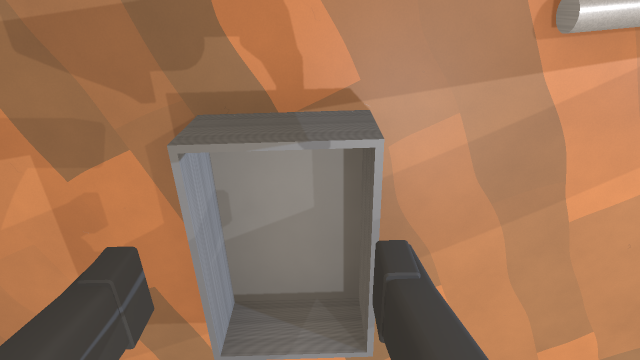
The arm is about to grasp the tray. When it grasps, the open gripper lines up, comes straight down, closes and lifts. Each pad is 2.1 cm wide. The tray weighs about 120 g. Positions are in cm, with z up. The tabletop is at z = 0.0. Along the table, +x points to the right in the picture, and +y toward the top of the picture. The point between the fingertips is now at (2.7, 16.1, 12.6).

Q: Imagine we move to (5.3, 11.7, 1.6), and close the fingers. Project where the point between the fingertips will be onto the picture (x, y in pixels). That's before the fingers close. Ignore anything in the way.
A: (332, 210)

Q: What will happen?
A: It's held firmly, and lifts cleanly.

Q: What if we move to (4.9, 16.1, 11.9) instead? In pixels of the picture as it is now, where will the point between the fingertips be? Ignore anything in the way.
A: (337, 262)

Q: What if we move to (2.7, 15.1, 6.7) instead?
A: (279, 205)
